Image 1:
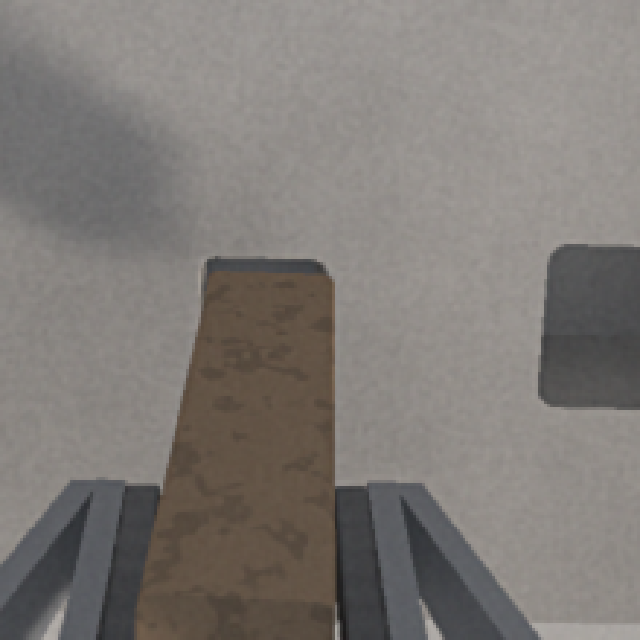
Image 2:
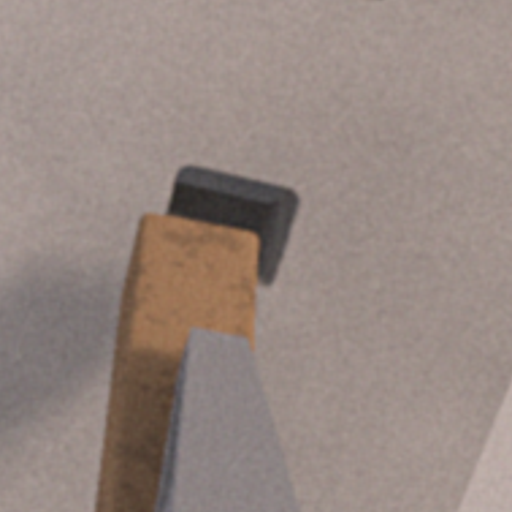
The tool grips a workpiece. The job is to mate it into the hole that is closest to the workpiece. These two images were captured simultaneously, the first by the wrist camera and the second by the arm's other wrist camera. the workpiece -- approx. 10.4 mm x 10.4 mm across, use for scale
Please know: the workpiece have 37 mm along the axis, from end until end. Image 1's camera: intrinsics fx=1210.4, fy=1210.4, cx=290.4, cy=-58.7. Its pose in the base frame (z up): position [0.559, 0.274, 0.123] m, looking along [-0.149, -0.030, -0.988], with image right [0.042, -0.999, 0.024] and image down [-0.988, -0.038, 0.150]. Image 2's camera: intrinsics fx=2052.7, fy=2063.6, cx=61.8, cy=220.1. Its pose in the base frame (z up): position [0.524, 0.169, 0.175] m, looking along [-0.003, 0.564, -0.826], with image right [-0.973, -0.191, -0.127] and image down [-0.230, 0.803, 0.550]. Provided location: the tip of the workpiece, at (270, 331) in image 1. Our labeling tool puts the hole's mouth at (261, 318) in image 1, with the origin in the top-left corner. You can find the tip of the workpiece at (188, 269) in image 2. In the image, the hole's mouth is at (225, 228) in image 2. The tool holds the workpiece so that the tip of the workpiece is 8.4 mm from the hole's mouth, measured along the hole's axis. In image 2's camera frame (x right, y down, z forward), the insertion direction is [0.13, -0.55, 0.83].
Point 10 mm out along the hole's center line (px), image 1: (261, 374)
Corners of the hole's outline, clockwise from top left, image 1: (201, 257), (327, 260), (321, 378), (197, 374)
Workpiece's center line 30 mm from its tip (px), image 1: (243, 588)
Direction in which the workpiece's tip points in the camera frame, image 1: [0.03, -0.18, 0.98]
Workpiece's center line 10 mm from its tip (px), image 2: (182, 343)
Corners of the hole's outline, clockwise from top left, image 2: (179, 163), (302, 192), (270, 291), (152, 263)
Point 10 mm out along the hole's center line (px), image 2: (218, 292)
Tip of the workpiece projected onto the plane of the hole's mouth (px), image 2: (195, 215)
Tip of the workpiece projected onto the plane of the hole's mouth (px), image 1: (269, 287)
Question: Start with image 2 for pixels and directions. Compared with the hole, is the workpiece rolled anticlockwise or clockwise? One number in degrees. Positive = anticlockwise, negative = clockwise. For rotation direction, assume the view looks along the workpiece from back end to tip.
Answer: 1
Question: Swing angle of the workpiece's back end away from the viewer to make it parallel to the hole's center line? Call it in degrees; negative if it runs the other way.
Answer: -3
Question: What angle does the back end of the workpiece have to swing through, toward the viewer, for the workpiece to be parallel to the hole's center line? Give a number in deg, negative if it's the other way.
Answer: 3
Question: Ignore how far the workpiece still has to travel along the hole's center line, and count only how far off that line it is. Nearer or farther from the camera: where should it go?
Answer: farther
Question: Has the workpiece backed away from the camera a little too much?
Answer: No
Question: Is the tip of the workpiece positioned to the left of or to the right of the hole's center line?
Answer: Left
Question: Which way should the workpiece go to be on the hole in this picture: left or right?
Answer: right
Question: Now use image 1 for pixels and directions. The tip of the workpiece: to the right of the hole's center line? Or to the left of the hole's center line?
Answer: Right
